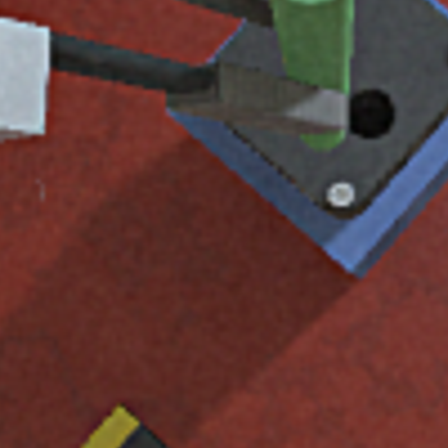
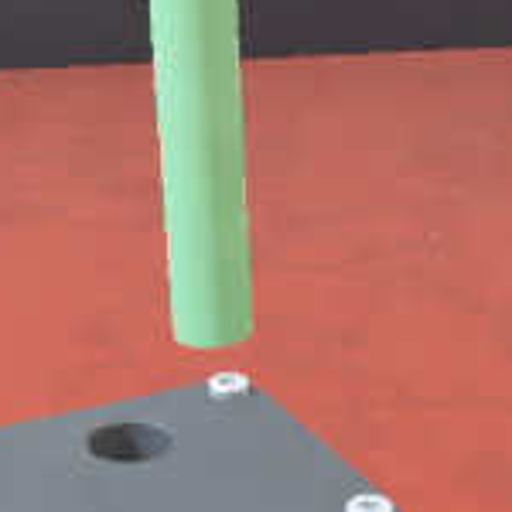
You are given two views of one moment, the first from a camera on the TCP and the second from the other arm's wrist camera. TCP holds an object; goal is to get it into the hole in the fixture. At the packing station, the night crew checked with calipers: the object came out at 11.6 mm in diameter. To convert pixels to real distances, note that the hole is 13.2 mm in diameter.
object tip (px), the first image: [322, 126]
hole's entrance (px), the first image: [369, 114]
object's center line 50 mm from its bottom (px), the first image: [318, 83]
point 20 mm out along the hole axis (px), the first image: [367, 99]
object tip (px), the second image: [212, 331]
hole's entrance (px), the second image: [130, 440]
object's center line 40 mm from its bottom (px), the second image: [196, 62]
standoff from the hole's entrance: 17 mm
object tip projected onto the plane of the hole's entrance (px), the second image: [213, 435]
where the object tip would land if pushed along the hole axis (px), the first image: [326, 137]
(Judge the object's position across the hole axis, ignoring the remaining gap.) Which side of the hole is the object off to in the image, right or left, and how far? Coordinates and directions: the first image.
Left, 11 mm
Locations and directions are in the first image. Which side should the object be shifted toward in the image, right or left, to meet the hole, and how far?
Right, 11 mm
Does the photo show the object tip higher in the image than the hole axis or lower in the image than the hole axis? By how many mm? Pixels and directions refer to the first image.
lower, 6 mm
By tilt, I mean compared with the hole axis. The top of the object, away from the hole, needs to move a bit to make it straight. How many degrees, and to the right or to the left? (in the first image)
3.0° to the left
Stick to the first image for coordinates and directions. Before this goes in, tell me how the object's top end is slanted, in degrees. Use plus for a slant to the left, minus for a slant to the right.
-3.0°
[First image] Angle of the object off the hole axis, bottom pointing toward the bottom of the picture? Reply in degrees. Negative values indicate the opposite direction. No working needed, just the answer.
0.3
